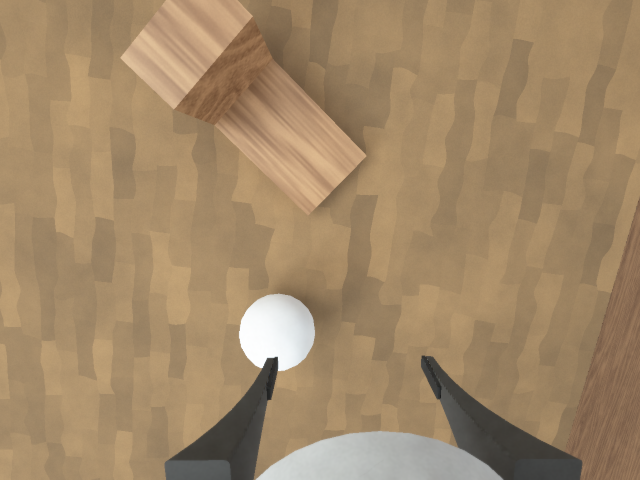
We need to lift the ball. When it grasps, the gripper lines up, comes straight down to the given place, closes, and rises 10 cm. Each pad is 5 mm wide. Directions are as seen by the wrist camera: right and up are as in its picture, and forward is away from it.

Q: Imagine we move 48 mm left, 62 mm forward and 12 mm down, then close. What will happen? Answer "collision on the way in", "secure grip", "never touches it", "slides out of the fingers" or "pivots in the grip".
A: slides out of the fingers

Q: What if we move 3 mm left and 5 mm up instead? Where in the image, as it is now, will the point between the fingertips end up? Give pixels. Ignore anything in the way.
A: (343, 350)

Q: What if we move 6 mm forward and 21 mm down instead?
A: (348, 405)
